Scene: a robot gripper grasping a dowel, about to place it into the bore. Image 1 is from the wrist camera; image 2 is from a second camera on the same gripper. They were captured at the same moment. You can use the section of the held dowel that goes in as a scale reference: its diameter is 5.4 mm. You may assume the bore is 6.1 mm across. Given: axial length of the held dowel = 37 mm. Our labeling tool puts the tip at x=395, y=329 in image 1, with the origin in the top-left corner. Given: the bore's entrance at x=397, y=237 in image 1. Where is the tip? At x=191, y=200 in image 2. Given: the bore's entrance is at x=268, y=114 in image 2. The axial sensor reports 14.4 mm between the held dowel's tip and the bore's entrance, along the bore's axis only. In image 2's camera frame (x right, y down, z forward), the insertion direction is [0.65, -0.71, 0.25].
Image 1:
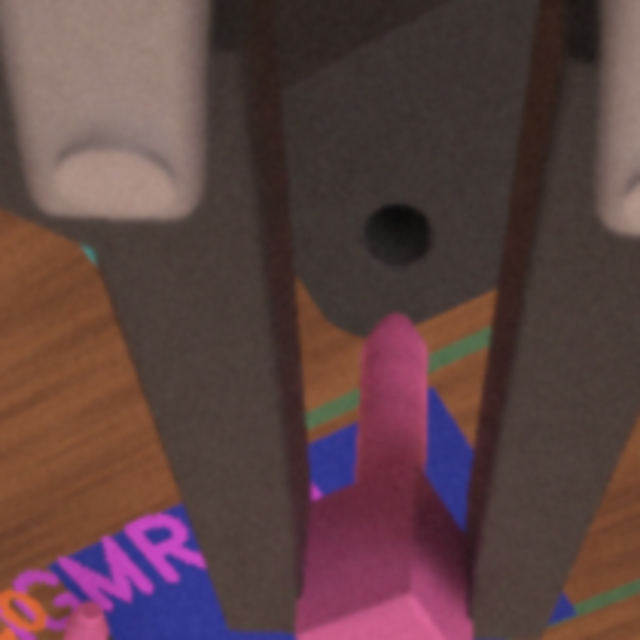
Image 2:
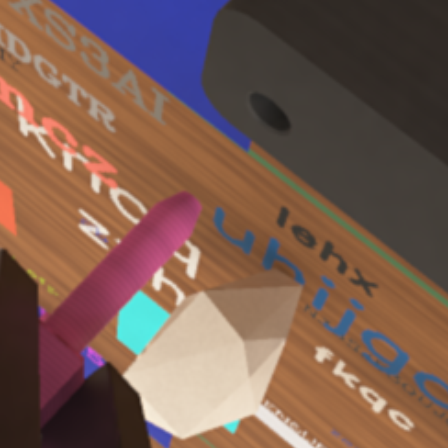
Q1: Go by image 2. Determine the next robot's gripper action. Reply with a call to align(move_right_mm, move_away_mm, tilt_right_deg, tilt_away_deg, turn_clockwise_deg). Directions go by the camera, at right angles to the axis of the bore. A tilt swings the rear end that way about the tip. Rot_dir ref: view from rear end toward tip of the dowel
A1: align(-0.2, 0.5, 1, -2, 0)
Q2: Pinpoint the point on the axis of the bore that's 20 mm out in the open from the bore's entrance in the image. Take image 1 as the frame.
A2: x=393, y=377
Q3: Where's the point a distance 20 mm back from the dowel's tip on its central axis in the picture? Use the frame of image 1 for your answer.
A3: x=389, y=495
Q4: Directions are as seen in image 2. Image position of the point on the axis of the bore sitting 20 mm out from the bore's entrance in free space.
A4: x=157, y=234
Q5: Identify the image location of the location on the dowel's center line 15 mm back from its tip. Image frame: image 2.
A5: x=103, y=293
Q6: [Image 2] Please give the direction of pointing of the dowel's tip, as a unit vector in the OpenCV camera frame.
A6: [0.67, -0.71, 0.22]
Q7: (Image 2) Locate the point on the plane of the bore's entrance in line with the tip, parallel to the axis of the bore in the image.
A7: x=270, y=113
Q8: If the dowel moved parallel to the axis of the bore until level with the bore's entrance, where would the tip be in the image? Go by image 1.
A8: x=398, y=231
